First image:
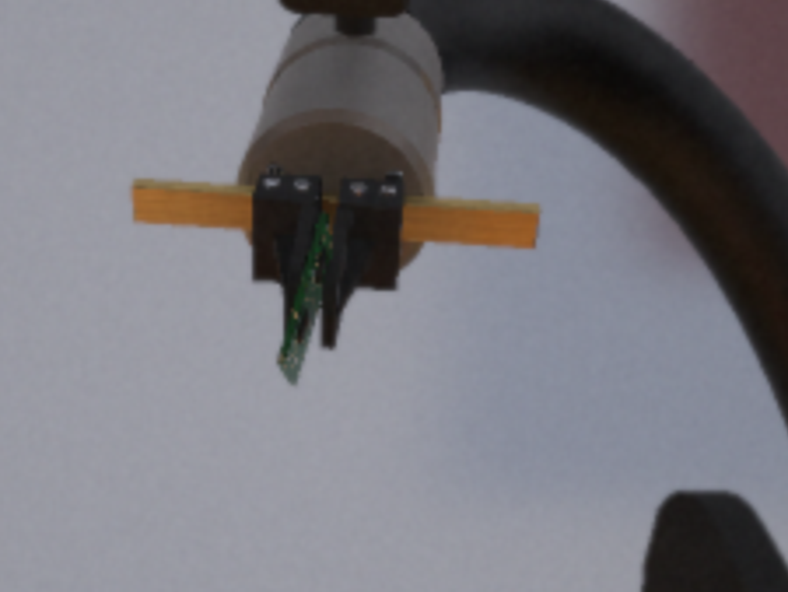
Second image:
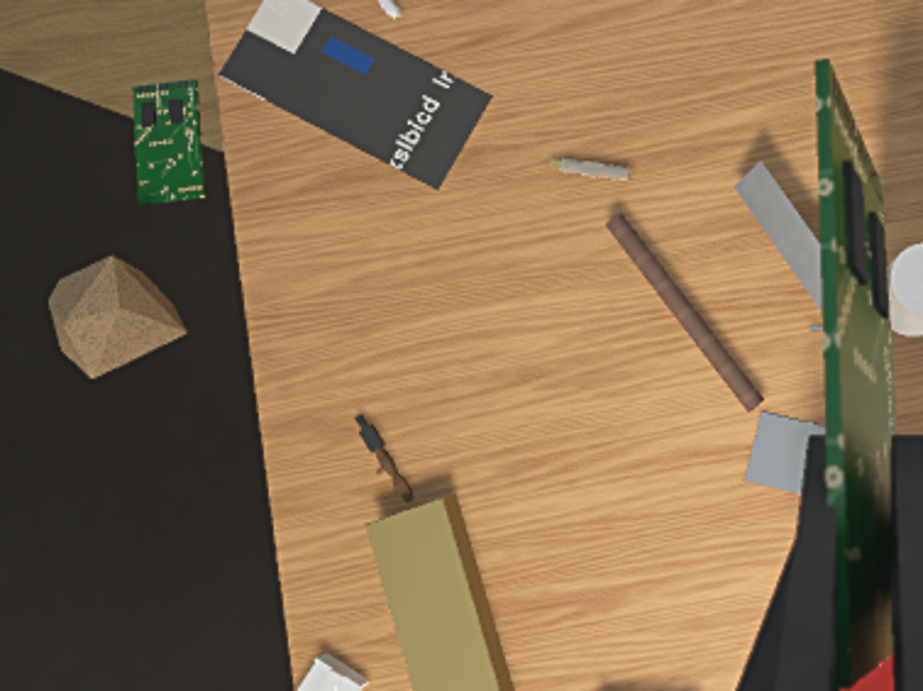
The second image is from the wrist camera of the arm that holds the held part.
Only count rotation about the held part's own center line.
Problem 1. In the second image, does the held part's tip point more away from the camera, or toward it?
away
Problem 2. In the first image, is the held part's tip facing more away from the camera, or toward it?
toward
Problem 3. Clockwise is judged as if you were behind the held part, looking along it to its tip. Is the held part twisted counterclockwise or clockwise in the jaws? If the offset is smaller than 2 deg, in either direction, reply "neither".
counterclockwise
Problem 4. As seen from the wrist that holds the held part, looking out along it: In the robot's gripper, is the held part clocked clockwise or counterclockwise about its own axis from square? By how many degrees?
12 deg counterclockwise
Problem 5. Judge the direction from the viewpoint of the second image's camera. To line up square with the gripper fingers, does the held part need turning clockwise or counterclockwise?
clockwise
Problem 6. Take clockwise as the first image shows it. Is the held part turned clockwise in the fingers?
yes
